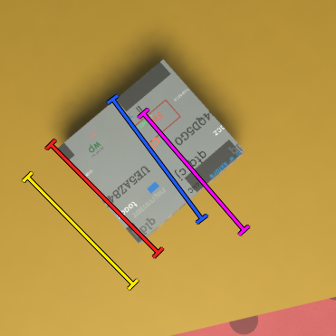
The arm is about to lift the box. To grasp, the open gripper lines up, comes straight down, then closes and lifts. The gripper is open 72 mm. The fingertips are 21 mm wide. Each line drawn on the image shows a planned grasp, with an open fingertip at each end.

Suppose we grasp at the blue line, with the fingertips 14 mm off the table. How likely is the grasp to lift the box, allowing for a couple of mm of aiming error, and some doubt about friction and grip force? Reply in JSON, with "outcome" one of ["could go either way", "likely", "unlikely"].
{"outcome": "likely"}
